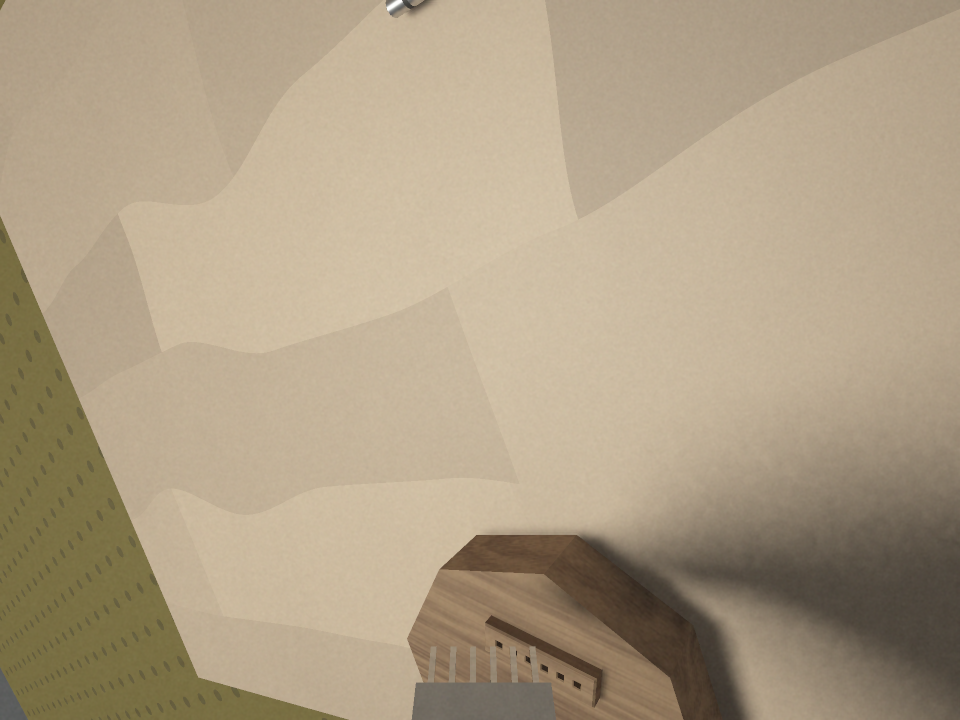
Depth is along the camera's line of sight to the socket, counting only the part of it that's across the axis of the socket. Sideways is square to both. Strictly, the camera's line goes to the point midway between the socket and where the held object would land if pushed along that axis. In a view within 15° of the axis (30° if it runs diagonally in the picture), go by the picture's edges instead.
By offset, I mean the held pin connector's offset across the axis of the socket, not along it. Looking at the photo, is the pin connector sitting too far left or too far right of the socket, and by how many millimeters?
Too far left, 9 mm
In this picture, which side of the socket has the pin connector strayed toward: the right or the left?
It has strayed toward the left.
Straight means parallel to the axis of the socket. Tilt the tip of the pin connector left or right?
Right
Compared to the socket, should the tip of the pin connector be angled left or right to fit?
Right.
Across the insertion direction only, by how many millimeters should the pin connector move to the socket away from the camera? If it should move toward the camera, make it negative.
+10 mm
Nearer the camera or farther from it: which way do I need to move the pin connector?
Farther from it.
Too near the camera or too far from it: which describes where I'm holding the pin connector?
Too near the camera.
